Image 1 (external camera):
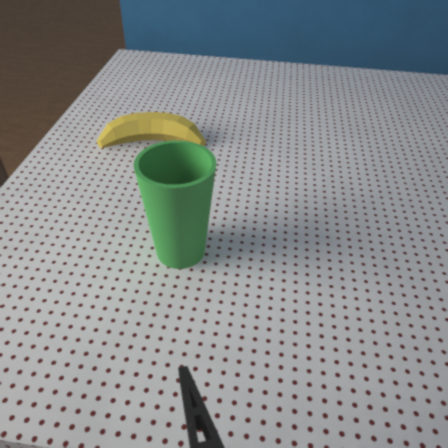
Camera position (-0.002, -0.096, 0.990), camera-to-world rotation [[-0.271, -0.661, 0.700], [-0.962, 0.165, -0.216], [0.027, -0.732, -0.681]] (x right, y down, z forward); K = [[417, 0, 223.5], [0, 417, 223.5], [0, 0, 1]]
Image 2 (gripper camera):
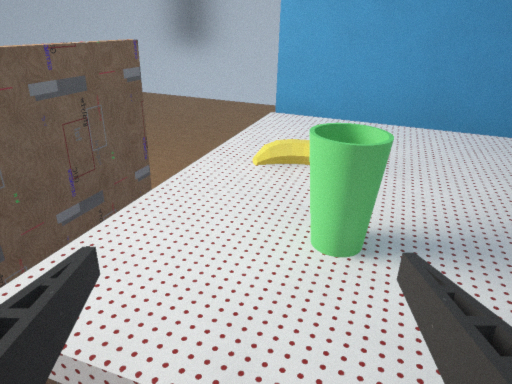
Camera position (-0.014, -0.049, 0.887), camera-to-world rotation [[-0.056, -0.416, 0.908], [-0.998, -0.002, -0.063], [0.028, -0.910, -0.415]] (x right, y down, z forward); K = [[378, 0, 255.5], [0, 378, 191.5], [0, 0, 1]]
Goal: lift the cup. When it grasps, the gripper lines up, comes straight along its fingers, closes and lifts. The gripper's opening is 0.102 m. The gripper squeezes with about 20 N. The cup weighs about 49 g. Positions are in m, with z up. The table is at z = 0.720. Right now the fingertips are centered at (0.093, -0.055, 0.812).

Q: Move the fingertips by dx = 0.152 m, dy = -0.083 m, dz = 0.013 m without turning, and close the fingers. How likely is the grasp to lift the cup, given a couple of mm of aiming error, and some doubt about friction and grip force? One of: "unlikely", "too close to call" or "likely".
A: unlikely
